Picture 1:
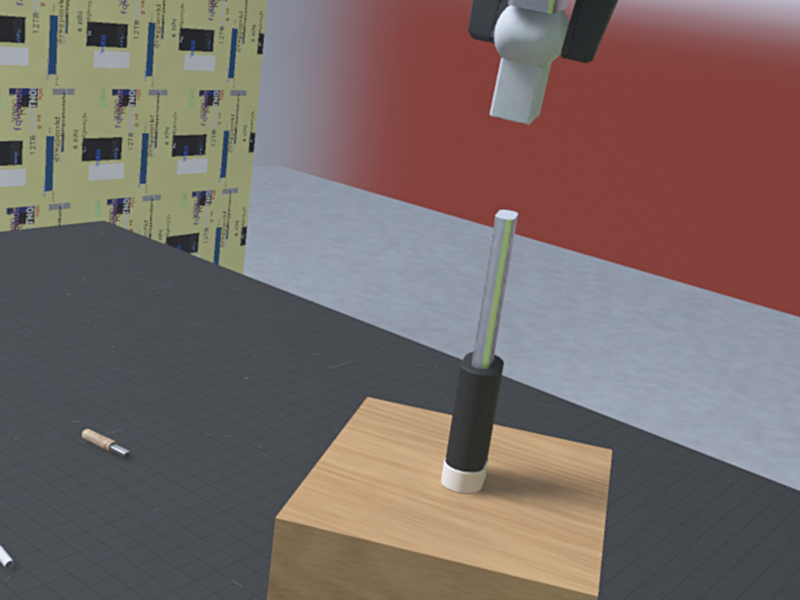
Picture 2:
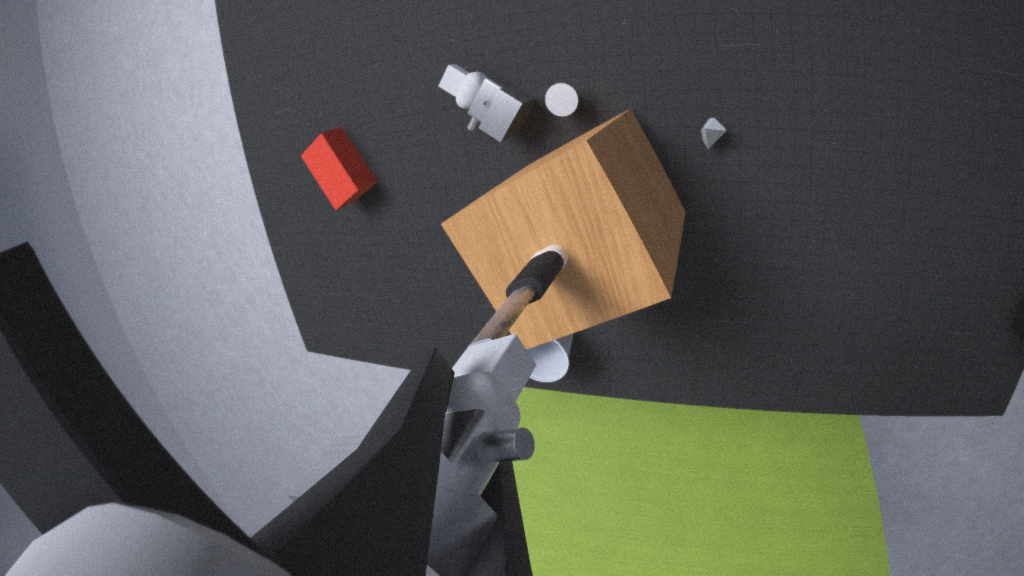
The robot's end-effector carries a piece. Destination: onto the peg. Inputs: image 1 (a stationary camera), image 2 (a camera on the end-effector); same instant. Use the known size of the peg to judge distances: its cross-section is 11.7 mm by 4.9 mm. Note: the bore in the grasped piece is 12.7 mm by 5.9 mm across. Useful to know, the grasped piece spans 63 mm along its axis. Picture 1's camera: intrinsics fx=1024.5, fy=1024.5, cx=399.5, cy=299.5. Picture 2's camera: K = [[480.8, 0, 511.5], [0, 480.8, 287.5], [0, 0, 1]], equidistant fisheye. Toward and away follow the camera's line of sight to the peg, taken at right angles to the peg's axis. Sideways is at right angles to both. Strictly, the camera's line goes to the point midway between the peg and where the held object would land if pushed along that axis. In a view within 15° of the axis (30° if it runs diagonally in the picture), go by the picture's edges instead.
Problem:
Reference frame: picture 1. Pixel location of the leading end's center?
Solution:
(515, 115)
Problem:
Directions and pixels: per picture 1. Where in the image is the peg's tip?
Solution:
(506, 214)
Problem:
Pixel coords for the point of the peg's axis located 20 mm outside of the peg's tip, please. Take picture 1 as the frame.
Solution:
(519, 137)
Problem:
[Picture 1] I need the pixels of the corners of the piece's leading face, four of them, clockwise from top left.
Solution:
(489, 115), (501, 106), (539, 114), (529, 125)
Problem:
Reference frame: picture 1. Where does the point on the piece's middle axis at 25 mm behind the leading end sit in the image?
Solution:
(535, 22)
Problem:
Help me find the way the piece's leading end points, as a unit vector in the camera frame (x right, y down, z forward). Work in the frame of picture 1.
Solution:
[-0.17, 0.91, 0.37]
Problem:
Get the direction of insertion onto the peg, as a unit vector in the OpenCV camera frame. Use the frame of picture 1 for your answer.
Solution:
[-0.13, 0.95, 0.29]
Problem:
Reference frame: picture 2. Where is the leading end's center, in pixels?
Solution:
(501, 355)
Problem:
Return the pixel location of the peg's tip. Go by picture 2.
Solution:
(481, 347)
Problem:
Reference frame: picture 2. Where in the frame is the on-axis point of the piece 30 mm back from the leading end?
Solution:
(448, 435)
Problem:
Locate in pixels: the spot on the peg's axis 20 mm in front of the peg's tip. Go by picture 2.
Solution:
(454, 382)
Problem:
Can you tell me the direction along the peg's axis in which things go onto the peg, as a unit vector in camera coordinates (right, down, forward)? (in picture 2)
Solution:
[0.37, -0.45, 0.81]
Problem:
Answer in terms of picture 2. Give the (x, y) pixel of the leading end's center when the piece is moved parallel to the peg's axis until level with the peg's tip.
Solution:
(530, 314)
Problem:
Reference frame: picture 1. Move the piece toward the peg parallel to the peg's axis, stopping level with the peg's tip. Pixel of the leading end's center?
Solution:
(501, 196)
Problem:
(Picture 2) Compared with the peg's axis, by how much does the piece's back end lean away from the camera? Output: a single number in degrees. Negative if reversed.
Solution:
5
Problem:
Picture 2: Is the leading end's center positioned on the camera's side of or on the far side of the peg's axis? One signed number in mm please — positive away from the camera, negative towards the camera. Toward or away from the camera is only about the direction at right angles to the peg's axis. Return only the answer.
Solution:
-23.2
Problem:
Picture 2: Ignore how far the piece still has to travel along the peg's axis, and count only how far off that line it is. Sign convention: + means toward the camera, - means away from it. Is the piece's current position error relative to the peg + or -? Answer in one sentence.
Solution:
The error is +.
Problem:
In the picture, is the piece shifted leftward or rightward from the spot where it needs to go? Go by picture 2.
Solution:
It's shifted rightward.
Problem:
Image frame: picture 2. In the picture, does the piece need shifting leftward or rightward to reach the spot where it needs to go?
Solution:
It needs shifting leftward.
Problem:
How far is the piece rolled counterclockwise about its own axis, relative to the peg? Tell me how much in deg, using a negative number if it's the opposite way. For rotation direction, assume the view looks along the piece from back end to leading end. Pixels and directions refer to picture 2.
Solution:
-2
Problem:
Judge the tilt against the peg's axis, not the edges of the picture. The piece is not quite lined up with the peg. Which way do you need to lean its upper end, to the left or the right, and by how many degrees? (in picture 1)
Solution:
To the left, 3°
